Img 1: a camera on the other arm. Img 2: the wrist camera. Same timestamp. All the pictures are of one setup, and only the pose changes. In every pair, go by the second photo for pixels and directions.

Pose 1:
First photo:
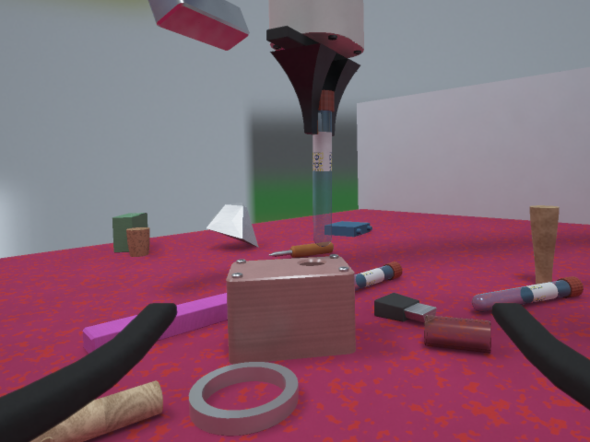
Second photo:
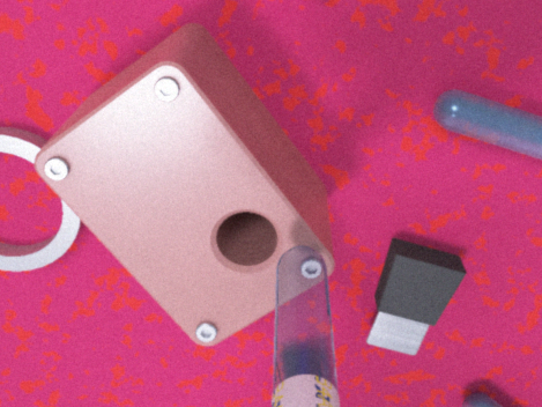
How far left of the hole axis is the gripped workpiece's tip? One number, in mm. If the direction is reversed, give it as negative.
-13
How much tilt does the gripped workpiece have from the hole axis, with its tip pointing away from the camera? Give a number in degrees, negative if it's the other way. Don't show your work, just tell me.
-1

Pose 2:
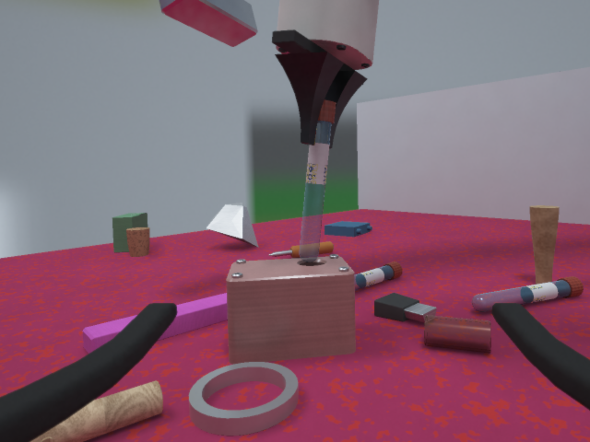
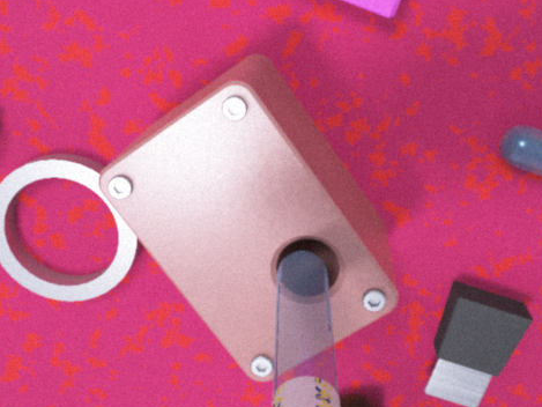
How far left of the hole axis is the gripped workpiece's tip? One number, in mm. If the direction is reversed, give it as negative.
1
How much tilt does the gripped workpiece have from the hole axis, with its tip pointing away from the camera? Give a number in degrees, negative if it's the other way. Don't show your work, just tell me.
-5

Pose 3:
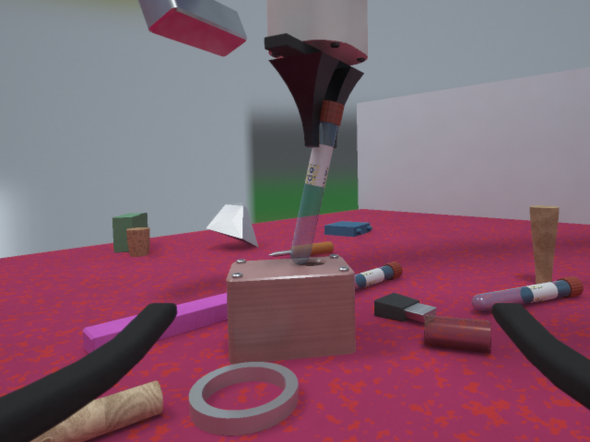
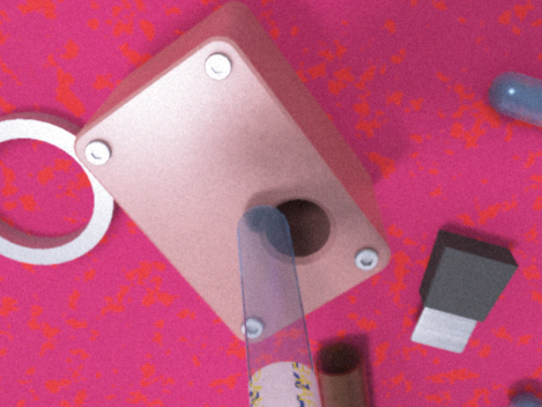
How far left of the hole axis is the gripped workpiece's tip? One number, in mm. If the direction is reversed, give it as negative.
8
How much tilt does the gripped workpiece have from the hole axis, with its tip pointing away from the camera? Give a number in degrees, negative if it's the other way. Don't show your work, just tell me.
-11

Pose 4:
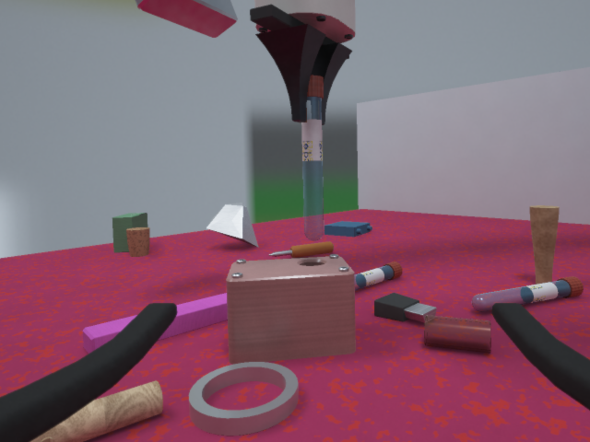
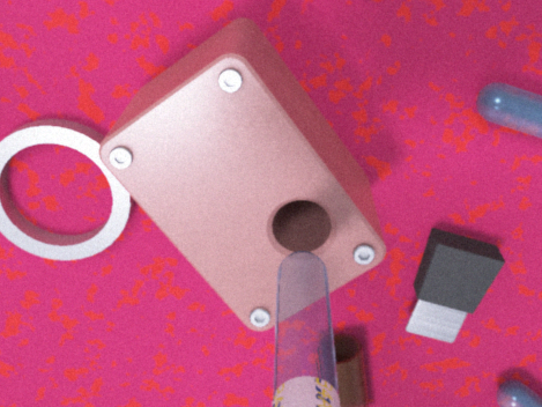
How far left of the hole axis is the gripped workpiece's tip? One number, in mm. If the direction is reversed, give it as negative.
0
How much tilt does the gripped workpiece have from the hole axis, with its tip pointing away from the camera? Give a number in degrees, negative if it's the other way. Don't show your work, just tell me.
0

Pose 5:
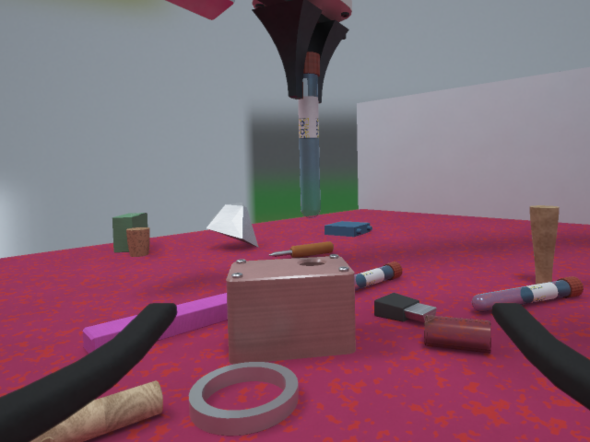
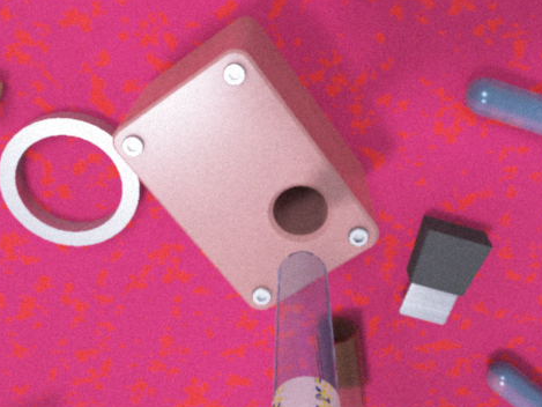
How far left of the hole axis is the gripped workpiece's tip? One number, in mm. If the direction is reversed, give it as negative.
0
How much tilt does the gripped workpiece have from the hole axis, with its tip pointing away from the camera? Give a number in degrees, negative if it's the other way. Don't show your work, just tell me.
0

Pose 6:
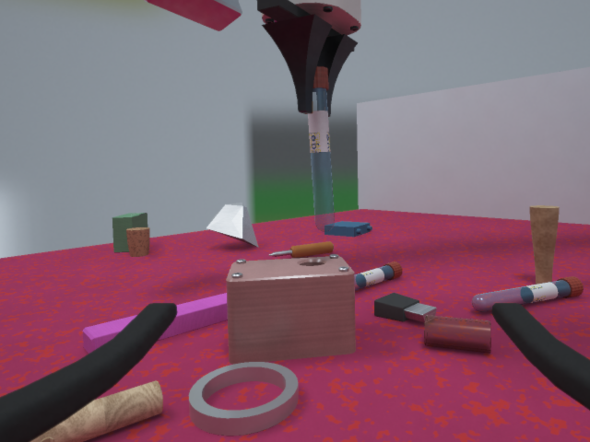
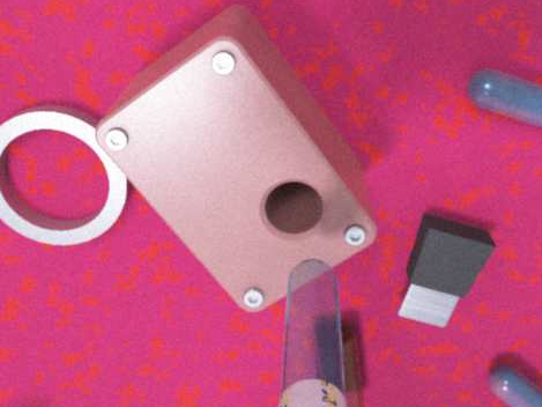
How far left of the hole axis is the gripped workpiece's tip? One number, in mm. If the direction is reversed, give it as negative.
-4
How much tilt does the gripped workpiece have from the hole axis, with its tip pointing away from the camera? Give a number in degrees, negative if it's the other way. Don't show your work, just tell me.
2
